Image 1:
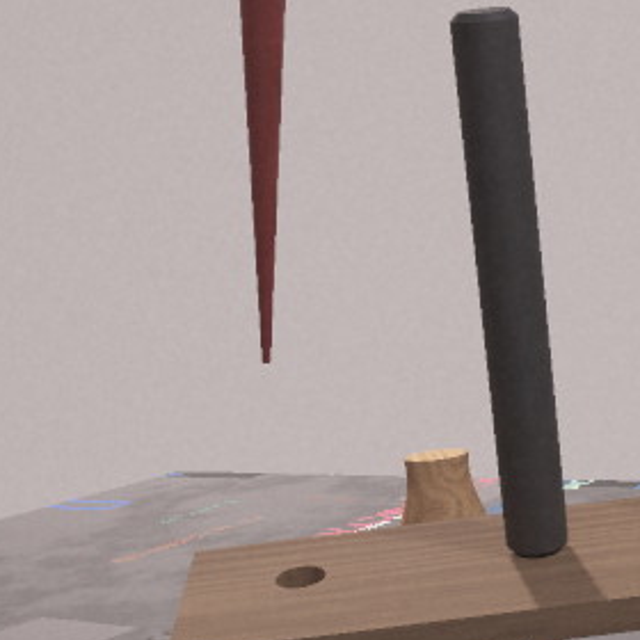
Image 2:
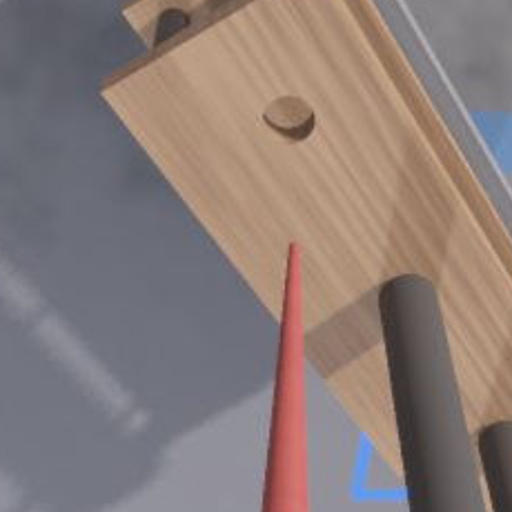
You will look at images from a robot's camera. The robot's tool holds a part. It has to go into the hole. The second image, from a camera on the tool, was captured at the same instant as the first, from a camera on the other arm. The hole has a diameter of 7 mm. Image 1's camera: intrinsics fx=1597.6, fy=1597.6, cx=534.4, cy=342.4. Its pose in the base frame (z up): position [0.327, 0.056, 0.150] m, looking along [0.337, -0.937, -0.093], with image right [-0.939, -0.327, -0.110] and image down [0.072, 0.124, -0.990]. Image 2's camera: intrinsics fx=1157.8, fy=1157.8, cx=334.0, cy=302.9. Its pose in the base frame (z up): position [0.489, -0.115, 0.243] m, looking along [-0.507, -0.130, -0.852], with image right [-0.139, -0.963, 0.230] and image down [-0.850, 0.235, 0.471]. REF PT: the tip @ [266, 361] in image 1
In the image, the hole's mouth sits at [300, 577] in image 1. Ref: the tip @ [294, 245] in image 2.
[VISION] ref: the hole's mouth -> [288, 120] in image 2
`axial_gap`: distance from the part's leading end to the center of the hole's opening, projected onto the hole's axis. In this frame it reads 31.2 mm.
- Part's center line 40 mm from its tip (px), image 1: [263, 63]
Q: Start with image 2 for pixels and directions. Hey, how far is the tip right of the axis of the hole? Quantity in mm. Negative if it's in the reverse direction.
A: -0.1
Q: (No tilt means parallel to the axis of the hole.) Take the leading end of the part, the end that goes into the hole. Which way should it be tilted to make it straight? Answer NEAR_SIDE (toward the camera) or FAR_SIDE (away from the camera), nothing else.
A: FAR_SIDE
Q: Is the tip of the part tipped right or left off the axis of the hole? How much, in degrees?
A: Right, 3°
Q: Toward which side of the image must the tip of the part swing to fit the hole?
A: Left
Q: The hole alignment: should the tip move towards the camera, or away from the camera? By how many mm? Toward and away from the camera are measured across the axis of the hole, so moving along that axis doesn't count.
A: Away, 0.2 mm
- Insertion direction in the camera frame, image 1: [0.09, 0.95, 0.29]
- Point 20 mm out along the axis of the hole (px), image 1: [280, 440]
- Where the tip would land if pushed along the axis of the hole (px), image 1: [299, 577]
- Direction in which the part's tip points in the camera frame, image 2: [0.00, -0.72, 0.69]
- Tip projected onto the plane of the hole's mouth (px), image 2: [287, 119]
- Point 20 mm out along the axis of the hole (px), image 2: [292, 196]
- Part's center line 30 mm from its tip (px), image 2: [286, 472]
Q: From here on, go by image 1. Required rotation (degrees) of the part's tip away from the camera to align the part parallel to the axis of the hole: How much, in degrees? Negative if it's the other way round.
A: -9
